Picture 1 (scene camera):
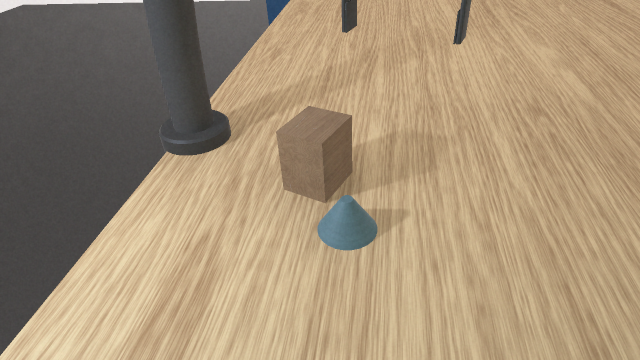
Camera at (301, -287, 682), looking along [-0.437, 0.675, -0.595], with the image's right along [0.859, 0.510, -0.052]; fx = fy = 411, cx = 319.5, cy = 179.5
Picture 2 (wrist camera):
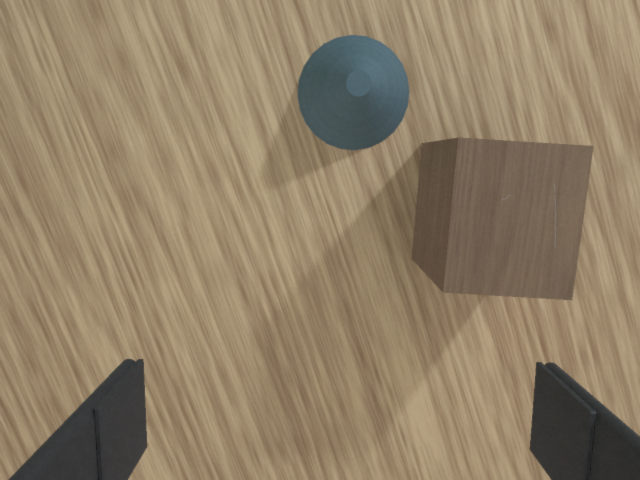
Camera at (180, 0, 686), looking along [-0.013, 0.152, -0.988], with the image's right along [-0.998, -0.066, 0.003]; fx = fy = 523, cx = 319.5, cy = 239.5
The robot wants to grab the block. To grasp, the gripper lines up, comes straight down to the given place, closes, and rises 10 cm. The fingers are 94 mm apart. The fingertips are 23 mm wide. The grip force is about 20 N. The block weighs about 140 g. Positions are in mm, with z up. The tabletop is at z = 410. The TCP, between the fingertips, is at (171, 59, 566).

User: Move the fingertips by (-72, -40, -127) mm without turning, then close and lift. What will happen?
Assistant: It's held firmly, and lifts cleanly.

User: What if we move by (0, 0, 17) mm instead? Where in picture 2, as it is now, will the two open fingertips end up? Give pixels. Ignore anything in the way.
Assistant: (119, 440) and (565, 444)

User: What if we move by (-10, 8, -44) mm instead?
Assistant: (219, 366) and (505, 368)

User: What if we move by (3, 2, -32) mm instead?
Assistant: (168, 360) and (478, 363)

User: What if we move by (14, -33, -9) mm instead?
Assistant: (105, 257) and (480, 261)

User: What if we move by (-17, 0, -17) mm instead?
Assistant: (229, 378) and (570, 381)
